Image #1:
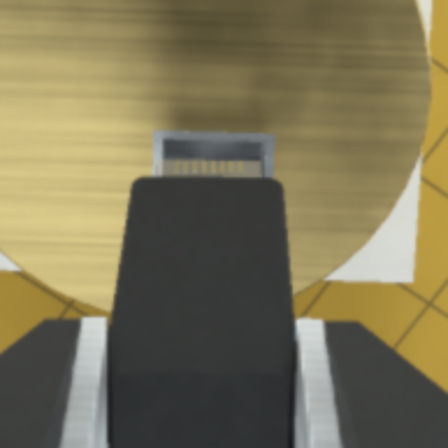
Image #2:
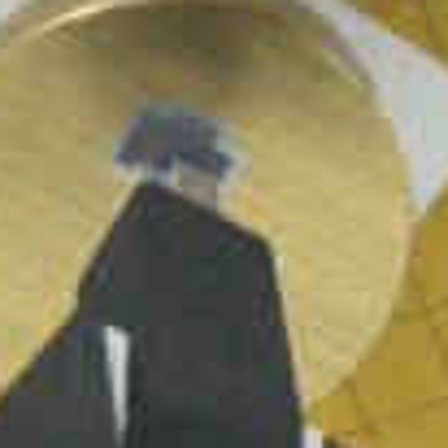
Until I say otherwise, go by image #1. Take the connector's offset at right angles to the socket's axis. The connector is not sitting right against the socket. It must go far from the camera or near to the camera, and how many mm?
Far from the camera, by 1.8 mm.
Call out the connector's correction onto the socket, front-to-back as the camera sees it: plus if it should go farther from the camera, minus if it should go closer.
+1.8 mm
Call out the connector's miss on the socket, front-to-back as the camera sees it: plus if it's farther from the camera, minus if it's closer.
-1.8 mm
